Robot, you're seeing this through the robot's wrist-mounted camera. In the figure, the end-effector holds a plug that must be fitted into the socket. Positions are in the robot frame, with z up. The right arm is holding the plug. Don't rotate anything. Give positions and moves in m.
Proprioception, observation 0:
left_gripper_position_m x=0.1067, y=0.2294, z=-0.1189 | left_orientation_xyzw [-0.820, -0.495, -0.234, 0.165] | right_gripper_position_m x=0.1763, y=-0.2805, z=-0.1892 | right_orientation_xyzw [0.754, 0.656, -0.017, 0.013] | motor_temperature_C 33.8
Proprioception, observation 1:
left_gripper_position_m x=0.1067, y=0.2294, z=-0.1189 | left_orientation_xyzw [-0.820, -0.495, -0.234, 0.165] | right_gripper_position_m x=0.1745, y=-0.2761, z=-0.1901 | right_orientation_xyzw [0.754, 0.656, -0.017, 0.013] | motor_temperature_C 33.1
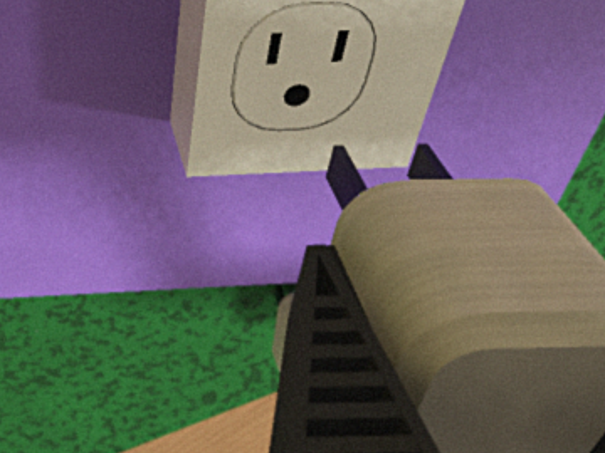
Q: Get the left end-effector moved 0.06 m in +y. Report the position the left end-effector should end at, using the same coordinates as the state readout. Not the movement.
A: x=0.1067, y=0.2894, z=-0.1189
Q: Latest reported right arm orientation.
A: [0.754, 0.656, -0.017, 0.013]
